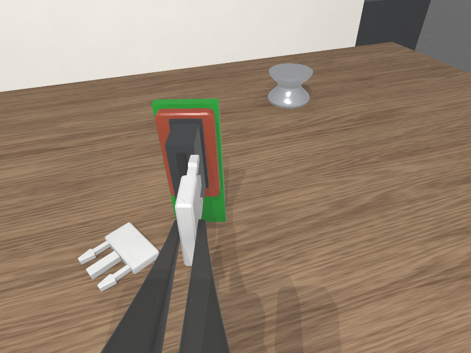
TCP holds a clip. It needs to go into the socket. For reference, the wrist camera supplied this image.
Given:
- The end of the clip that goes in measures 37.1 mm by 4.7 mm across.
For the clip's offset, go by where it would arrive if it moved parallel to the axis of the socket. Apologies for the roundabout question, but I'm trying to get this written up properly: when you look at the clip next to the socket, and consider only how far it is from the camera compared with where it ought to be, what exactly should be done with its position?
Move it farther from the camera
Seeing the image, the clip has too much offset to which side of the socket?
The right
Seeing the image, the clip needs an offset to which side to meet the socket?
The left
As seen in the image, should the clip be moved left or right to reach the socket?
Left
